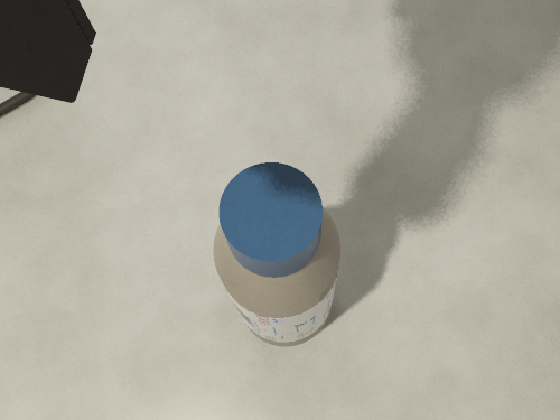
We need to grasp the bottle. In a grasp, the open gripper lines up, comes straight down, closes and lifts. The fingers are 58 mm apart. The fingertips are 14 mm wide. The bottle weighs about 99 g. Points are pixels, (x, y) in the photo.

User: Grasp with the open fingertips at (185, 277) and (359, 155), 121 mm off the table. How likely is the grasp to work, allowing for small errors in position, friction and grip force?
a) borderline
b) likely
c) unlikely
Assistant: a
